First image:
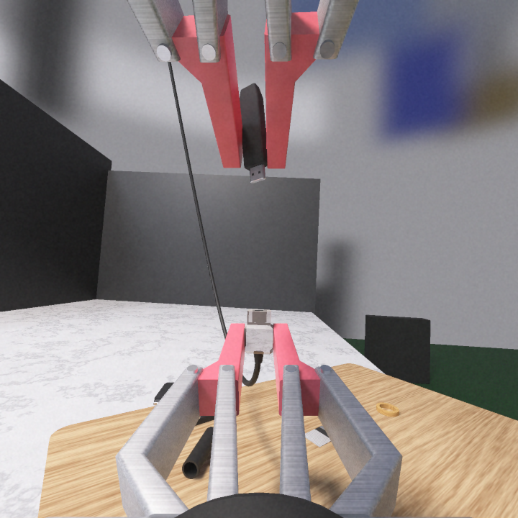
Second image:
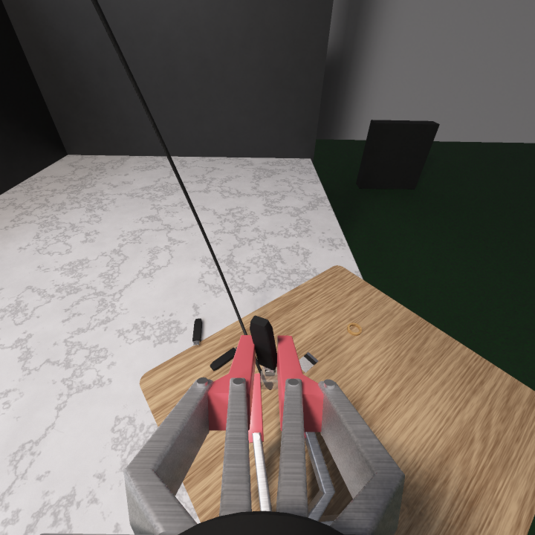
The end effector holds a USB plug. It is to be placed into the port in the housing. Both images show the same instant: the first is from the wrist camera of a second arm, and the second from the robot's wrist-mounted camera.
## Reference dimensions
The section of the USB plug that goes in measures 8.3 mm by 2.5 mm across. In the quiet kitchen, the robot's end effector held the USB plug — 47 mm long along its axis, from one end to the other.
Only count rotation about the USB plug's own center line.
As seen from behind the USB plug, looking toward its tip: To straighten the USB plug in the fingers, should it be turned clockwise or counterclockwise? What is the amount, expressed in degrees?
27 degrees counterclockwise
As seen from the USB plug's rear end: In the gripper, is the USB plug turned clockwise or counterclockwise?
Clockwise
